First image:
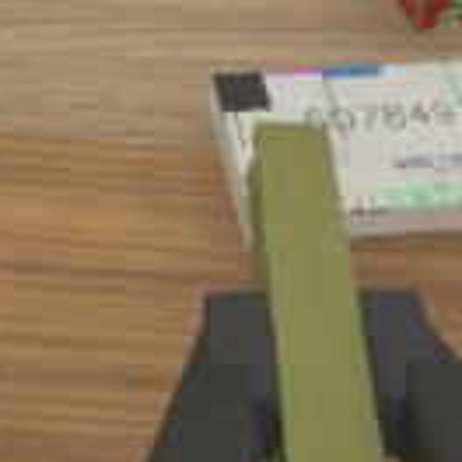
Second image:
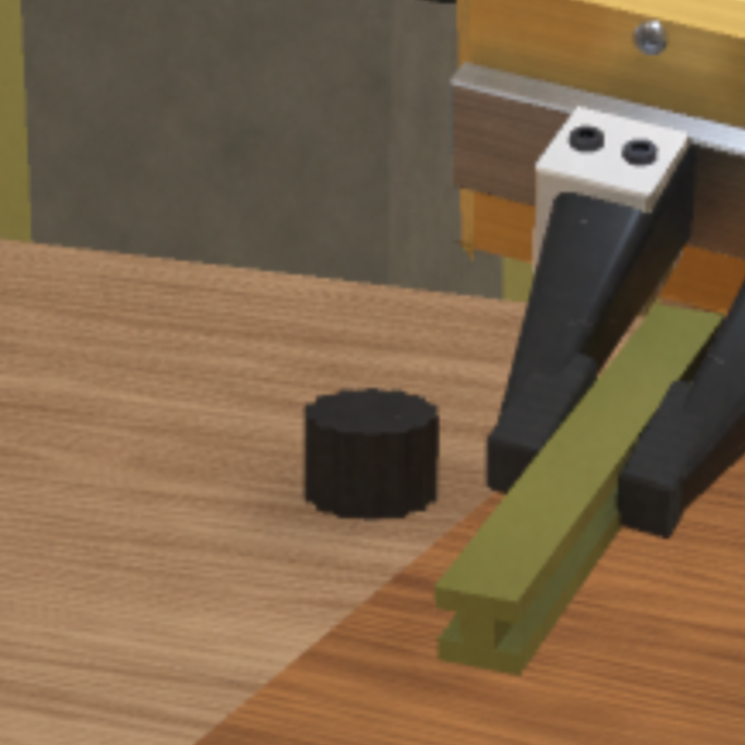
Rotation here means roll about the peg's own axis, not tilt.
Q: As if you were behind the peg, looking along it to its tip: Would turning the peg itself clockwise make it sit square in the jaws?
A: No

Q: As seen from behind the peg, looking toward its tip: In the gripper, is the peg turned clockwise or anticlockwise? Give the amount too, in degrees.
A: Clockwise, 6°
